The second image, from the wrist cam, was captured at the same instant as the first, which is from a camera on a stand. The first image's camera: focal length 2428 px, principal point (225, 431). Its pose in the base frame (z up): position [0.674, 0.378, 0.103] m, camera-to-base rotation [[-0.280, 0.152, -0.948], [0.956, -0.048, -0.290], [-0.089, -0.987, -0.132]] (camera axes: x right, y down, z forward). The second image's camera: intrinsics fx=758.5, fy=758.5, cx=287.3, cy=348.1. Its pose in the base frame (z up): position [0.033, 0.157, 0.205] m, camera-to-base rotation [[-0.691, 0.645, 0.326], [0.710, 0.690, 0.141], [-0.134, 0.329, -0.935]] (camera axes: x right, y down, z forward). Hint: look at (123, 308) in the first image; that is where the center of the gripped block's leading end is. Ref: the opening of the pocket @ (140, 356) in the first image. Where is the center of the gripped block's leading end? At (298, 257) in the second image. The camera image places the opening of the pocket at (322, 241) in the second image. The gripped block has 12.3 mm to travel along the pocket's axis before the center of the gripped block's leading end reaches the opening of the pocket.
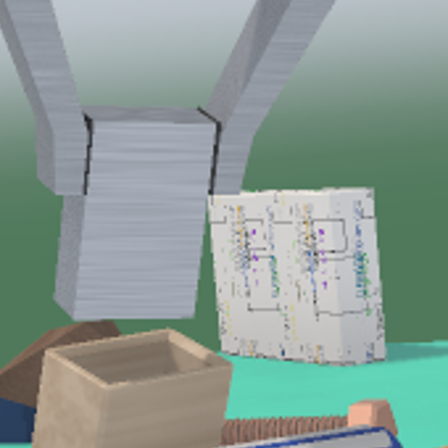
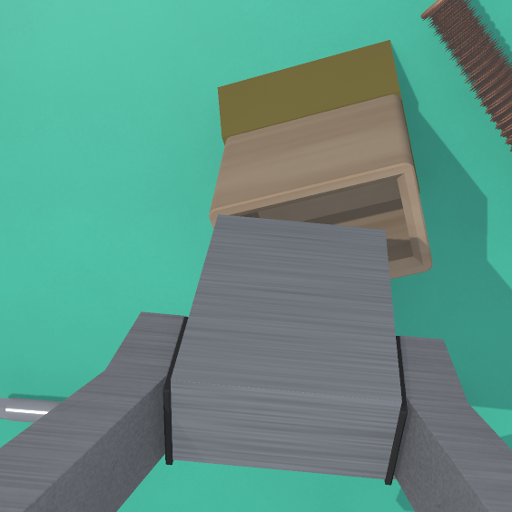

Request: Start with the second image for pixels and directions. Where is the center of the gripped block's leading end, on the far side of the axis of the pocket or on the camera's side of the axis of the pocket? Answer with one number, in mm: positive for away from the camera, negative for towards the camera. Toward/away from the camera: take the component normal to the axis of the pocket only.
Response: -4

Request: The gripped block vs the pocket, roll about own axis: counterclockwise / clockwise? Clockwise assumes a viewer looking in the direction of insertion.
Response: clockwise

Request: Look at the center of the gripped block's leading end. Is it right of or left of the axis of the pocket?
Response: left

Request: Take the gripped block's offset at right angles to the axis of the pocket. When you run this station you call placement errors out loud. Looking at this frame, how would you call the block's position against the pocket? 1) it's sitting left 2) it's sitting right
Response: 1

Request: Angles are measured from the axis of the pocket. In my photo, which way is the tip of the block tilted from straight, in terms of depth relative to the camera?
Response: Away from the camera

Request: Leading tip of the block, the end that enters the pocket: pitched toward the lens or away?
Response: Away

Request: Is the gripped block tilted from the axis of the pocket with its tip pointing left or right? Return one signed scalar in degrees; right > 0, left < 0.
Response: 1
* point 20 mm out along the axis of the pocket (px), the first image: (151, 286)
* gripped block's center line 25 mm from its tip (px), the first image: (133, 217)
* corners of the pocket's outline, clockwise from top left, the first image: (62, 352), (169, 334), (217, 361), (110, 381)
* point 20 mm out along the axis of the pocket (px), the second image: (322, 294)
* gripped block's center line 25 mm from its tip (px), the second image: (292, 326)
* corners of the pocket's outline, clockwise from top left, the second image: (228, 222), (397, 182), (414, 260), (256, 294)
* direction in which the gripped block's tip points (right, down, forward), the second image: [0.06, -0.60, 0.80]
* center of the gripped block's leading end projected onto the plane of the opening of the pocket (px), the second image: (299, 226)
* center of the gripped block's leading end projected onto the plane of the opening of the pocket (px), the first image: (117, 351)

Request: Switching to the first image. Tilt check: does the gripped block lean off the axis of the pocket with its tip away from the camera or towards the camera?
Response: towards

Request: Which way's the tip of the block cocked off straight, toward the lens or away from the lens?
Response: Toward
